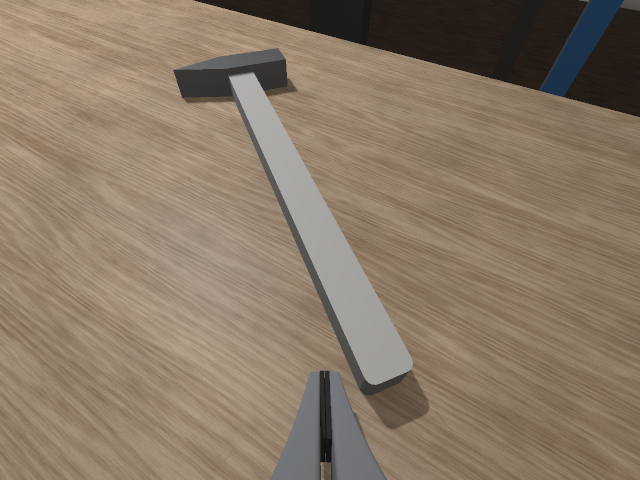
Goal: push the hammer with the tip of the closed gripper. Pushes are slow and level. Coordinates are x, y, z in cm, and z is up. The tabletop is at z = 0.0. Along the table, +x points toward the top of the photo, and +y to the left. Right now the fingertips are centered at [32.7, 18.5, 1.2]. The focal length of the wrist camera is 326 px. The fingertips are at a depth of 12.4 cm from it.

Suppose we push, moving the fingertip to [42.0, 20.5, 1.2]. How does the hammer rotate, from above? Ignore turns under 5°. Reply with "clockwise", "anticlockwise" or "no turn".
no turn
